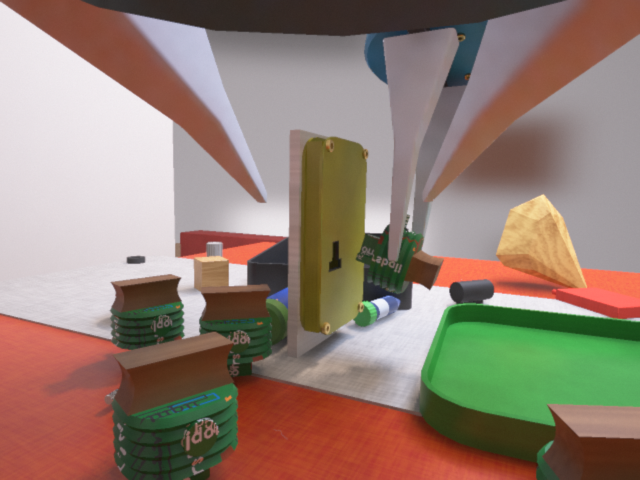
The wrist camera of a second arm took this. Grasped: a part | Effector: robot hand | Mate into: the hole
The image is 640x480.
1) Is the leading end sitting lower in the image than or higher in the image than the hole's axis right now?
higher

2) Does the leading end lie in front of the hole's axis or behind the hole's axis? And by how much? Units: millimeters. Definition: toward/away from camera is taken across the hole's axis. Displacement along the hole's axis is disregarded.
4 mm behind

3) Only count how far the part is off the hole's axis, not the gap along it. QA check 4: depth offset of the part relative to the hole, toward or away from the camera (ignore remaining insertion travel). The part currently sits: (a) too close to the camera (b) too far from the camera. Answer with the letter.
b

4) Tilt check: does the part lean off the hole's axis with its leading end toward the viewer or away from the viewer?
toward

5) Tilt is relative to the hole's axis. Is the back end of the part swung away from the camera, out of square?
Yes

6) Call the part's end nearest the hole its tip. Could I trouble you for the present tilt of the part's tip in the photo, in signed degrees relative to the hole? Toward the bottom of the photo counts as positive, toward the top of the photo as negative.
-15°

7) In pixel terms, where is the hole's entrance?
(335, 255)

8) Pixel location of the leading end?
(362, 246)

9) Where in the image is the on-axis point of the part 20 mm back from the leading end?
(399, 259)

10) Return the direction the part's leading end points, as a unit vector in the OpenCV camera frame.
[-0.89, -0.33, 0.32]

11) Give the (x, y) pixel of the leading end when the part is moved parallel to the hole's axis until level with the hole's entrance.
(339, 244)

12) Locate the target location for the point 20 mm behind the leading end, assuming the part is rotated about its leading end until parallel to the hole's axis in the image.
(400, 249)
